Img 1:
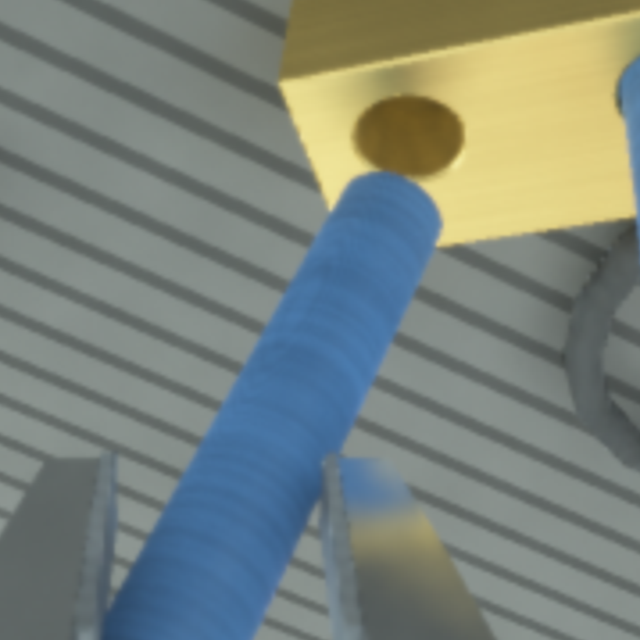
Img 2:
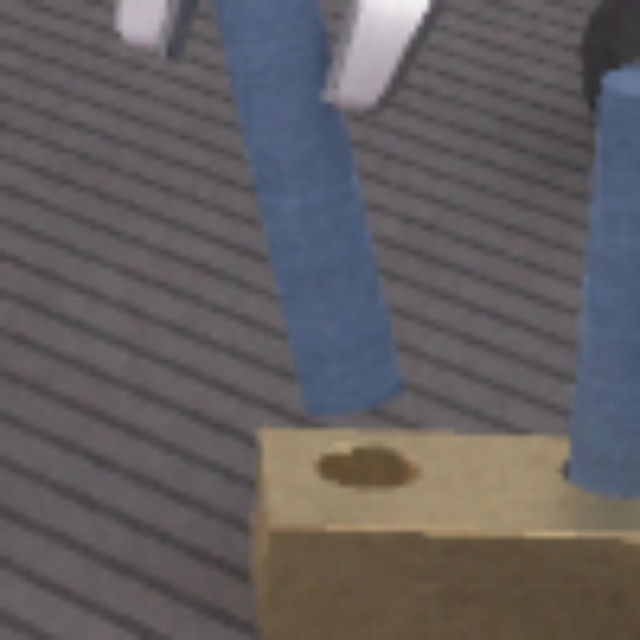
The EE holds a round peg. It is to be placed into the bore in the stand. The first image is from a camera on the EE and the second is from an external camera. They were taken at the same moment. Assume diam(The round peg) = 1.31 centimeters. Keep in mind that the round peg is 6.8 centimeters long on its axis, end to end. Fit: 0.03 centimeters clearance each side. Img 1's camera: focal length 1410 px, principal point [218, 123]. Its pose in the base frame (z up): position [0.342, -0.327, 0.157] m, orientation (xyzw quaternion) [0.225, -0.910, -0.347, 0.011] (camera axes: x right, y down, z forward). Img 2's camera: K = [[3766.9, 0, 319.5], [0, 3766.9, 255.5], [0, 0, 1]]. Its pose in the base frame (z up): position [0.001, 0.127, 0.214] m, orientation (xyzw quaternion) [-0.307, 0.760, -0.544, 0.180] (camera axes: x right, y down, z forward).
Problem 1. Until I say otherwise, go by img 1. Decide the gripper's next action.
Swing the round peg's rear end 16° to the right, pivoting on its tip. Shift the round peg 1.8 mm to the right and 3.0 mm toward the viewer. Then guide it straight in.
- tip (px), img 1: [390, 213]
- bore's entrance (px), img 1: [409, 140]
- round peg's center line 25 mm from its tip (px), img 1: [318, 356]
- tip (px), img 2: [353, 397]
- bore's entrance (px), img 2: [367, 466]
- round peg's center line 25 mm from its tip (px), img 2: [313, 214]
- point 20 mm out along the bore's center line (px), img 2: [377, 323]
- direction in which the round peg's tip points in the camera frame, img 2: [0.21, 0.94, 0.26]
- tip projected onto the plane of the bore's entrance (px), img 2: [348, 472]
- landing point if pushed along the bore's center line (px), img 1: [394, 157]

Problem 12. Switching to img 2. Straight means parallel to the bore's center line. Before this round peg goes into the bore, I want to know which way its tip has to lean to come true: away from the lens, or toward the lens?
Away from the lens

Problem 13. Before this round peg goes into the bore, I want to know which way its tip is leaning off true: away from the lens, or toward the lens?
Toward the lens
